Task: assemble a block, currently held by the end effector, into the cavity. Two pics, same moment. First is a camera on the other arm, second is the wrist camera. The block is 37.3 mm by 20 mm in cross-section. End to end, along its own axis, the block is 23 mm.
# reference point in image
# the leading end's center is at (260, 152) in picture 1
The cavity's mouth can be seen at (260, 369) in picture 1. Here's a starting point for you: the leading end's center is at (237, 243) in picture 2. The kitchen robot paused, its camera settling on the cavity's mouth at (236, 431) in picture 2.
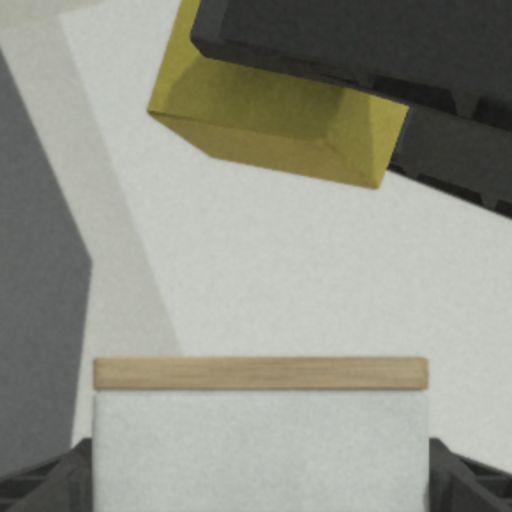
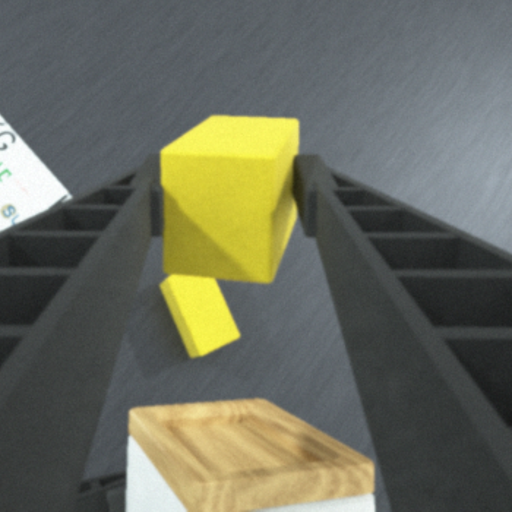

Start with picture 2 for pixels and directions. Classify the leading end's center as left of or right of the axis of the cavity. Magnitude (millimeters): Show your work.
Leading end at (237, 243), cavity at (236, 431)
Gap along the axis ≈ 36.5 mm
Pushed straight in, it lands at (235, 431)
Its miss has a component of 1.0 px left
Scale that way ≈ 5.11 px/mm
Offset = 1.0 / 5.11 = 0.2 mm
=> left, 0.2 mm
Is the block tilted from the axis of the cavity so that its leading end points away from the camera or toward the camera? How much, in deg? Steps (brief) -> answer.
If it were straight, the block would be seen about 90° from end-on
It's seen about 69° from end-on
Its rear end leans 90 - 69 = 21° toward the camera, so its leading end points away from the camera
=> away, 21°
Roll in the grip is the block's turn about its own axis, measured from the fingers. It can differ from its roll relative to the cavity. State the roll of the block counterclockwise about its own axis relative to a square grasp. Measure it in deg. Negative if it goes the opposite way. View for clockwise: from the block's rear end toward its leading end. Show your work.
Across its leading end, its midline runs from (192, 240) to (283, 247)
Square in the fingers, that would run from (190, 243) to (283, 243)
So it's rolled about 12° clockwise
=> -12
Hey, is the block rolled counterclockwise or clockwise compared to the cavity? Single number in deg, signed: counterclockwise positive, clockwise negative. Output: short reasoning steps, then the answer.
Across its leading end, its midline runs from (192, 240) to (283, 247)
Matched to the cavity, that would run from (192, 249) to (279, 238)
So it's rolled about 32° clockwise
=> -32
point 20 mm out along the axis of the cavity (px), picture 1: (260, 250)
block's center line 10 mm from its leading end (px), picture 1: (280, 92)
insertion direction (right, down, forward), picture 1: [0.00, 1.00, -0.01]
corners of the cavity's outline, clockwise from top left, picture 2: (159, 412), (249, 405), (331, 456), (216, 468)
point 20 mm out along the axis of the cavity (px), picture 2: (237, 326)
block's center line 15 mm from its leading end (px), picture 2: (237, 172)
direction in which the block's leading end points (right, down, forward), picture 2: [0.00, 0.98, 0.22]
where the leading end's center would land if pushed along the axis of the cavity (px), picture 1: (260, 369)
